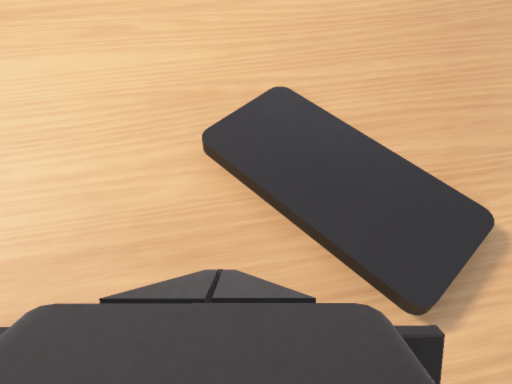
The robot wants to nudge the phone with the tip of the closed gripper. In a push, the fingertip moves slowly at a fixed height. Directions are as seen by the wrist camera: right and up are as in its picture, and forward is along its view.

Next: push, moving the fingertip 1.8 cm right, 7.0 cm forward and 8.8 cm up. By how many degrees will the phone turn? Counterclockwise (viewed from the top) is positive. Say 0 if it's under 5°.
-32

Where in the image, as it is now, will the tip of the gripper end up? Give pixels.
[262, 102]

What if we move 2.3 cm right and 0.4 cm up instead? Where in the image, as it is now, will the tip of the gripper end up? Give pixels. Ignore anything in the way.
[275, 269]
